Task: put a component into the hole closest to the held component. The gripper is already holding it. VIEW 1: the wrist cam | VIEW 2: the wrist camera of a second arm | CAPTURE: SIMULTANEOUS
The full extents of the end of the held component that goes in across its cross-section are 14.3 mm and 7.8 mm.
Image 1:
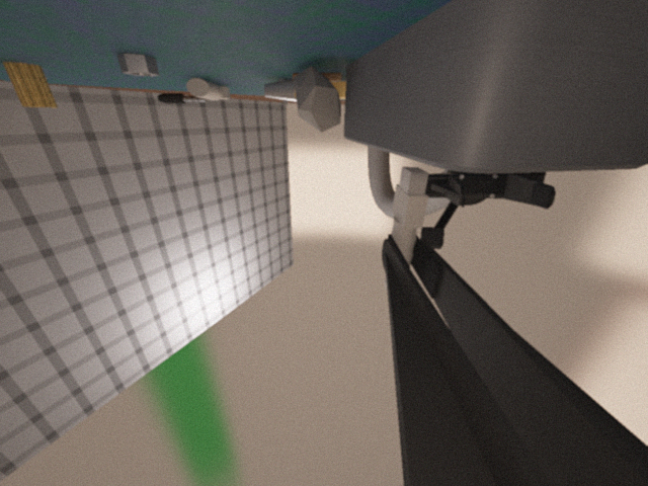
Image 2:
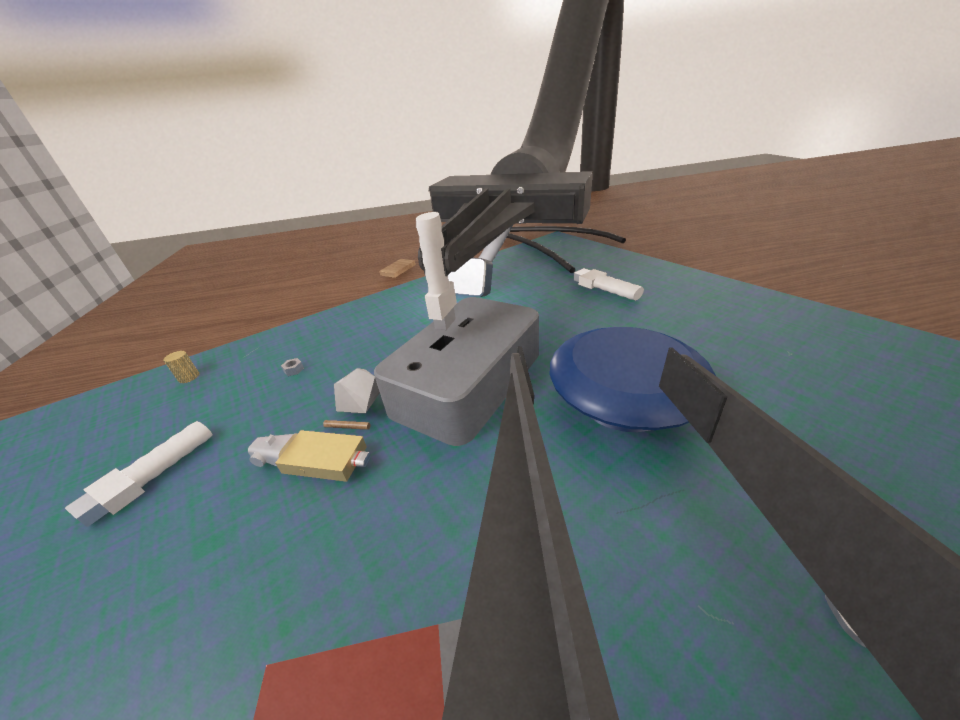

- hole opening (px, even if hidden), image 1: (411, 145)
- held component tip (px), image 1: (414, 169)
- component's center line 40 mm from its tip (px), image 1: (401, 246)
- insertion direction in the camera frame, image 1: [0.01, -0.89, -0.45]
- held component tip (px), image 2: (445, 324)
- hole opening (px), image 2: (442, 342)
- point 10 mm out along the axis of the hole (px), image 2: (439, 329)
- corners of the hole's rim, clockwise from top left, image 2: (428, 347), (443, 335), (455, 338), (440, 351)
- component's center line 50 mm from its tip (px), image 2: (432, 246)
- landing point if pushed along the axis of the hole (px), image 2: (447, 337)
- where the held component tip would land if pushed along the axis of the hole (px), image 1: (418, 147)
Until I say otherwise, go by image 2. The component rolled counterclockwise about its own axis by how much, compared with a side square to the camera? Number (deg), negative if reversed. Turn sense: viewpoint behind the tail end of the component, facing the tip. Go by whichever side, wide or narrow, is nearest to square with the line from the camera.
-30
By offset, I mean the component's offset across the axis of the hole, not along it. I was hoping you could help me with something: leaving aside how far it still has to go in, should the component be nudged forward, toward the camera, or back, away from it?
forward
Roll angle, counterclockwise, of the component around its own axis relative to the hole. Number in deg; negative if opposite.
11
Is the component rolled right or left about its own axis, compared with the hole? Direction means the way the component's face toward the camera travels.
right
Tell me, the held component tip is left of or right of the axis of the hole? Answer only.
right
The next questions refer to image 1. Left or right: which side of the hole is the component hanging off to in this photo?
right
